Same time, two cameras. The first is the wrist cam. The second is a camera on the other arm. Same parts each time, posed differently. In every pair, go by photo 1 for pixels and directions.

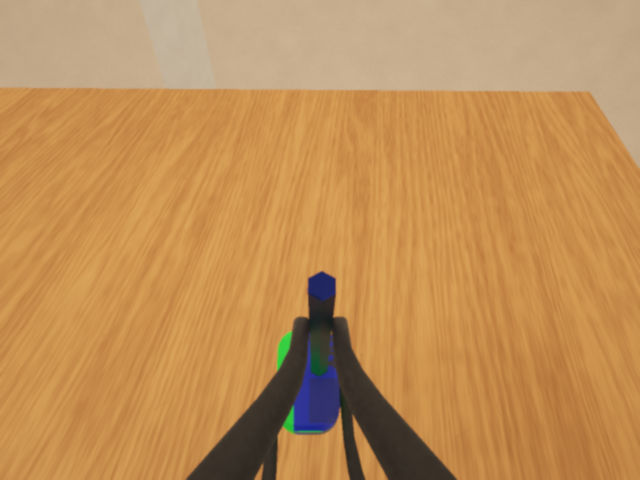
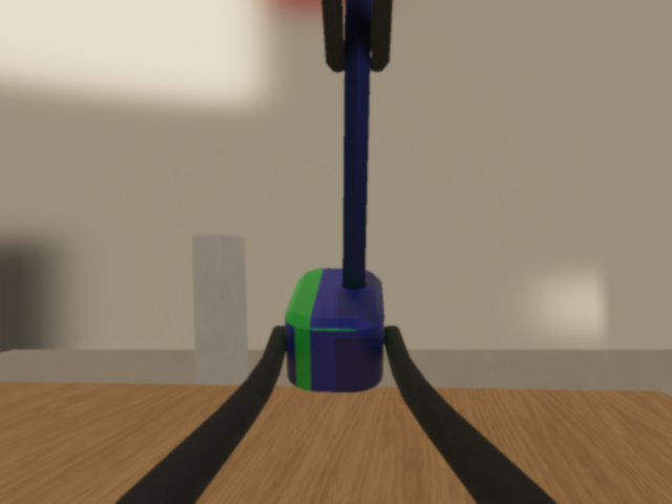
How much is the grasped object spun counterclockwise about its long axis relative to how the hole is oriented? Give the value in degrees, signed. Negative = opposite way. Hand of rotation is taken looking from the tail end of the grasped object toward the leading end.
0

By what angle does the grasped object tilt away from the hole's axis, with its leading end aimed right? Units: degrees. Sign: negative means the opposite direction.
-1

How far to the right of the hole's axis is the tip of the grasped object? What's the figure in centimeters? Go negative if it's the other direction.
0.00

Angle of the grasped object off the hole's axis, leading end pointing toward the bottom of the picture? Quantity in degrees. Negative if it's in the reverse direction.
0

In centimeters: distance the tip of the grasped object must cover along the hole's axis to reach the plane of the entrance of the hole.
0.02 cm

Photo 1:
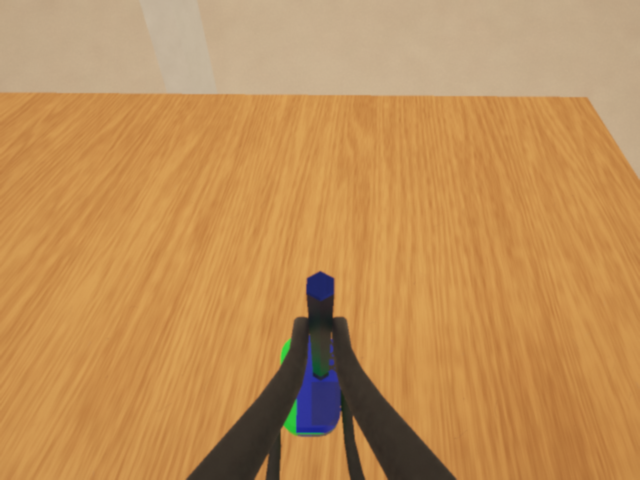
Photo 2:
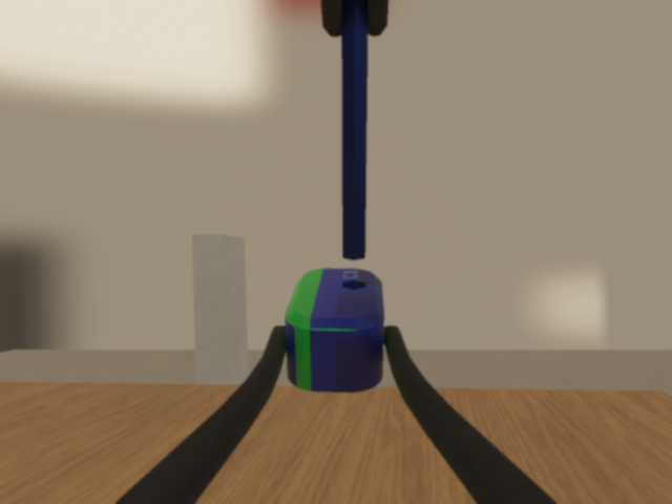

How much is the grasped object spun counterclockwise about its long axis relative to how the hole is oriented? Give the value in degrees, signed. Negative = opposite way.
0

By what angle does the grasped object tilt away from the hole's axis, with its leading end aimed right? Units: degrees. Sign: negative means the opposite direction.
0

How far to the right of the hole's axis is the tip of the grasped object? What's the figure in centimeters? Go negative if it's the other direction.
0.00

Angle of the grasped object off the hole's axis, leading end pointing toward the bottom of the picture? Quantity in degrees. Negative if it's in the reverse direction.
0

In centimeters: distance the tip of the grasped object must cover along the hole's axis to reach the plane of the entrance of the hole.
0.69 cm

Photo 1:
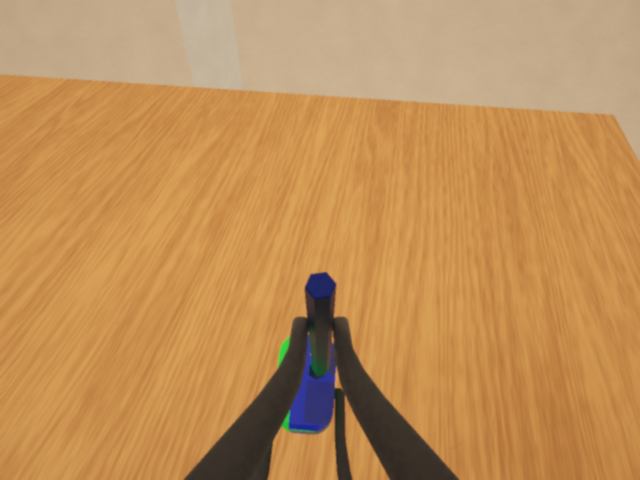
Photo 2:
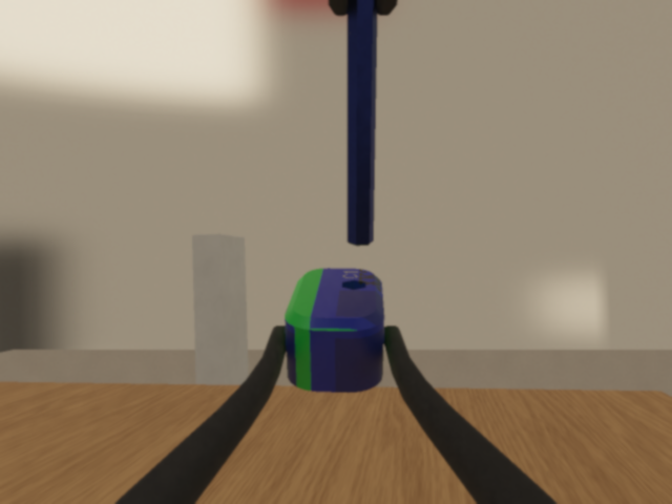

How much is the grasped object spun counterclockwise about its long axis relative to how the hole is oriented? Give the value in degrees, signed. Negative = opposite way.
-18

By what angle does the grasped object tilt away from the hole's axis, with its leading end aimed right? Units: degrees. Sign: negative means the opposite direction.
0

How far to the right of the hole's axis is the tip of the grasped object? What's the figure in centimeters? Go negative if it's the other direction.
0.14

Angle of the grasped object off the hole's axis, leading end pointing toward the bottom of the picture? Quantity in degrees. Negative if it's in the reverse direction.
0

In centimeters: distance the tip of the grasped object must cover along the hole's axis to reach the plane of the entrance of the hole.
1.06 cm

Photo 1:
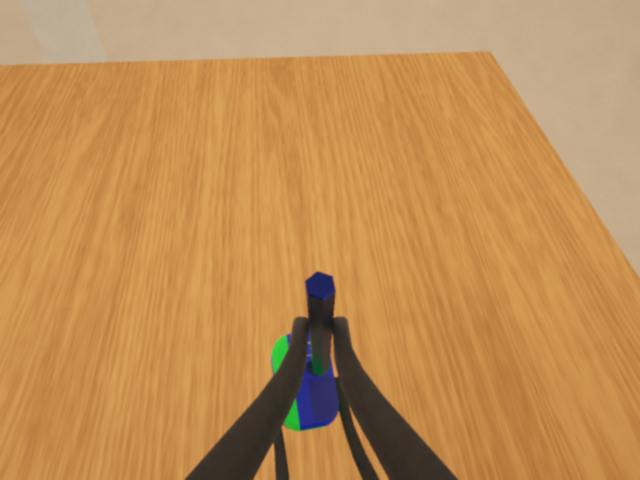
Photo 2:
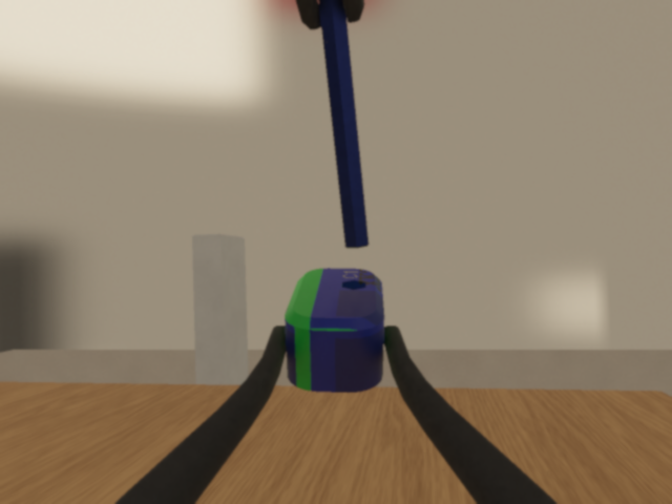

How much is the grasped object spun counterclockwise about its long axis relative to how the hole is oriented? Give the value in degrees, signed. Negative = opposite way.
0

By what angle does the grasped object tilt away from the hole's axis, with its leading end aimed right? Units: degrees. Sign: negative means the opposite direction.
7

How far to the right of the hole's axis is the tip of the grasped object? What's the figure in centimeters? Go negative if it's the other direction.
0.10

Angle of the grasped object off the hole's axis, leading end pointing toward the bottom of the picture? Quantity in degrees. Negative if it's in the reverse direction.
5

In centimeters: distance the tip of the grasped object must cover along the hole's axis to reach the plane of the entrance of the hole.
0.99 cm
